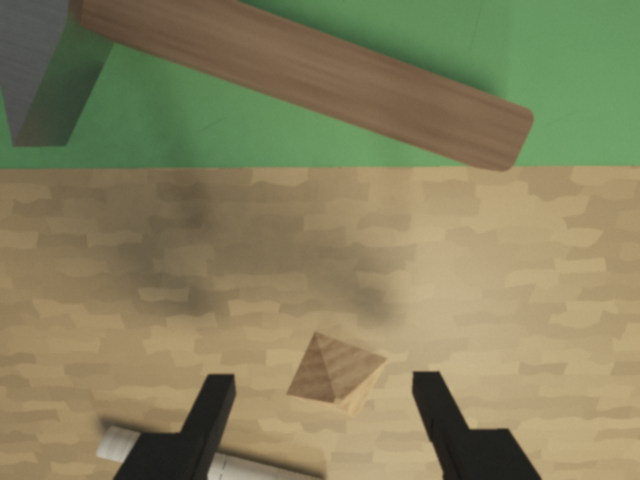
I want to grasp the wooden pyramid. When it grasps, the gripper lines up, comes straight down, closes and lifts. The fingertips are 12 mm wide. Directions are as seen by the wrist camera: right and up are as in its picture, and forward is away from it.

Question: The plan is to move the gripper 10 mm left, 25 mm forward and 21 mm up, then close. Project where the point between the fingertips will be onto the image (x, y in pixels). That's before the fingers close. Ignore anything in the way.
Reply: (305, 325)

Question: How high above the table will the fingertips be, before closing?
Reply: 6 mm

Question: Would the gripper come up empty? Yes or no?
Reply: Yes

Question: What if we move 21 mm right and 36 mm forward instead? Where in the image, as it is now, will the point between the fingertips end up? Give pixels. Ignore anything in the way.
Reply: (359, 357)

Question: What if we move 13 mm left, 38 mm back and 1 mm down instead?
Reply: (289, 428)
